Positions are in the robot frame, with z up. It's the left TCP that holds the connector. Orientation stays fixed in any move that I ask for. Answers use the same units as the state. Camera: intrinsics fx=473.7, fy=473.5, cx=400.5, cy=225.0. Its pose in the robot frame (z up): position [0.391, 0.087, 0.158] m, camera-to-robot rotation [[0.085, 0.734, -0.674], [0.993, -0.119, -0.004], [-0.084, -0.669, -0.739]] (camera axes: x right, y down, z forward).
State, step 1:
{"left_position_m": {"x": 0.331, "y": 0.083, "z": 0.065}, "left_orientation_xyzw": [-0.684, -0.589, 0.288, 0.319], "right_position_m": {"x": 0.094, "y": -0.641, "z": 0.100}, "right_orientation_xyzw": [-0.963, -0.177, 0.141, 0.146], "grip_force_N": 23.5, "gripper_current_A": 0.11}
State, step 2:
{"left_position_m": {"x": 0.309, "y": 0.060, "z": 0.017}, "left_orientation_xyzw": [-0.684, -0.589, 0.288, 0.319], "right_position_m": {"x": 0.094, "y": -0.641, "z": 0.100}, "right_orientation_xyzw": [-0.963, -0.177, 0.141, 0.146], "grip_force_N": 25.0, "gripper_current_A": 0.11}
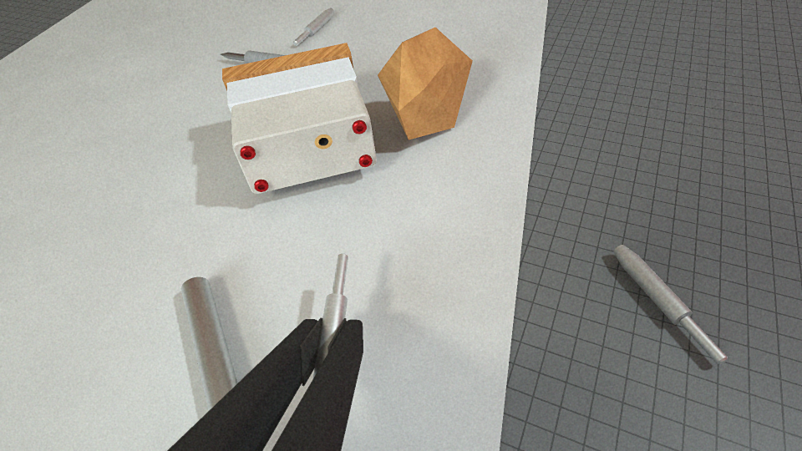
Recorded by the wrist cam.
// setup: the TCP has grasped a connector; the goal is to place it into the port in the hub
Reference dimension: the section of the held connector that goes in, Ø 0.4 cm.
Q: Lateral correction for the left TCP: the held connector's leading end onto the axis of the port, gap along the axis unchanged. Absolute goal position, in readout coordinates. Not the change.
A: {"x": 0.308, "y": 0.063, "z": 0.024}
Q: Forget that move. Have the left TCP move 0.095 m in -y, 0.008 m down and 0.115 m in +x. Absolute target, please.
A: {"x": 0.424, "y": -0.035, "z": 0.009}
